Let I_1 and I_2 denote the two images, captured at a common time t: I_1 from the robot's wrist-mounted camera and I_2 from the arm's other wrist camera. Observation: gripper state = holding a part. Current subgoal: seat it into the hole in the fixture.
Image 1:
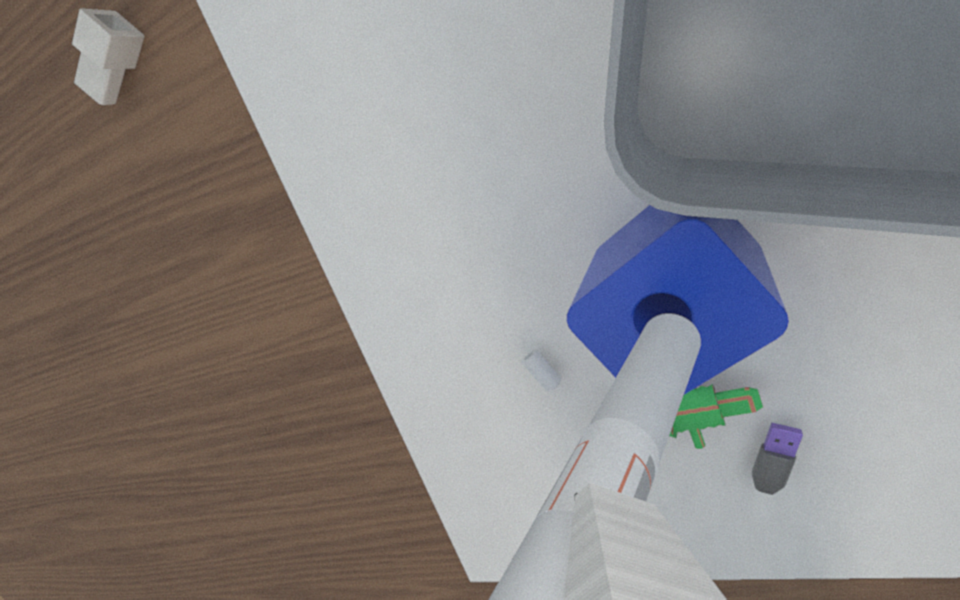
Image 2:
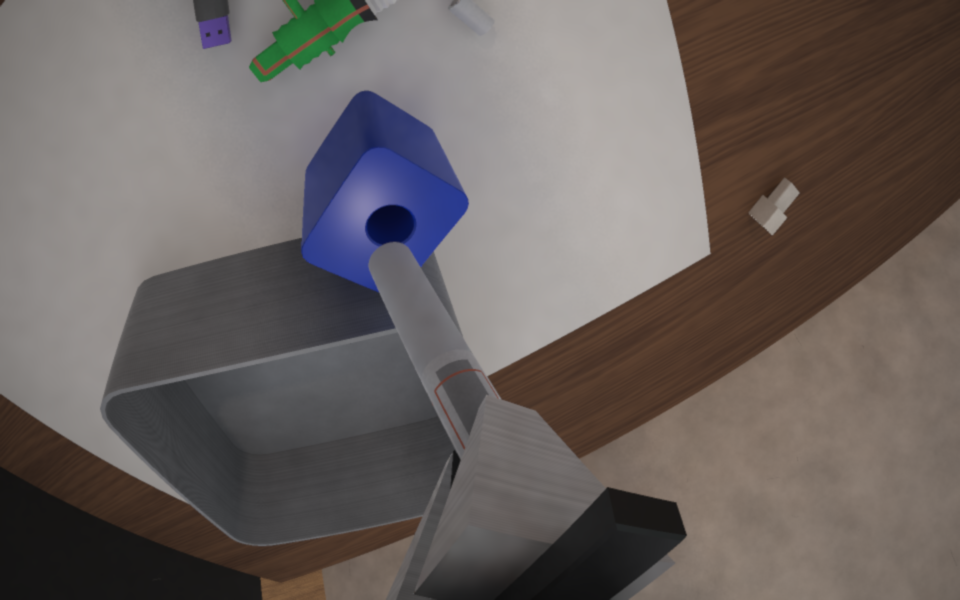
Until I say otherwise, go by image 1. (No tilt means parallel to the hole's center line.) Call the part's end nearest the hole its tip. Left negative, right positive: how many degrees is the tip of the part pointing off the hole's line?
9°
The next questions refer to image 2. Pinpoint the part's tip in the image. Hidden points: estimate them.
[389, 260]
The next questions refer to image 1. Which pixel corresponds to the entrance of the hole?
[662, 320]
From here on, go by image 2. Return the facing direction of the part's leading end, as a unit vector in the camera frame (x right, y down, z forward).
[-0.43, -0.59, 0.68]
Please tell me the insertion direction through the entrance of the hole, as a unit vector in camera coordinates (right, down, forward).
[-0.28, -0.64, 0.71]
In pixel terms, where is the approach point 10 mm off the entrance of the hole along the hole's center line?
[394, 242]
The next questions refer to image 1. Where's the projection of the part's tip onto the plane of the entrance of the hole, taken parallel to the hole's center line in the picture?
[673, 314]
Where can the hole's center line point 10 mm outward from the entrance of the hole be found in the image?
[660, 334]
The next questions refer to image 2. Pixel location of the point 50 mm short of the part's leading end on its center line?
[443, 360]
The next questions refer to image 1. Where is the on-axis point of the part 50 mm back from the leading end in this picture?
[625, 439]
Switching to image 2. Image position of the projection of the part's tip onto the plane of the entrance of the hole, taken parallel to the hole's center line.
[384, 233]
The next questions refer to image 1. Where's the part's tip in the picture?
[671, 338]
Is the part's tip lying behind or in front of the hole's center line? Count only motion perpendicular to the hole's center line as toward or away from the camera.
In front
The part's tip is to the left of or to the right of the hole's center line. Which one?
Right
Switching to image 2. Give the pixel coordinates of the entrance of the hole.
[390, 226]
